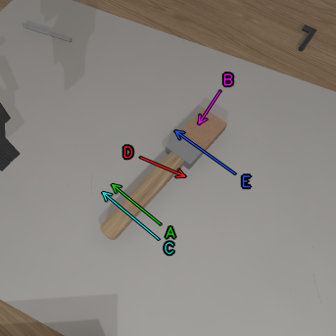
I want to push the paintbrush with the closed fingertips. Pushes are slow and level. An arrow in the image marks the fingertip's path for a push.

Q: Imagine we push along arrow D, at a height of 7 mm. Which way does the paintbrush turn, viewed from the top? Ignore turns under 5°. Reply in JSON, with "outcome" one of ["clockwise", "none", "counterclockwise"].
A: {"outcome": "counterclockwise"}
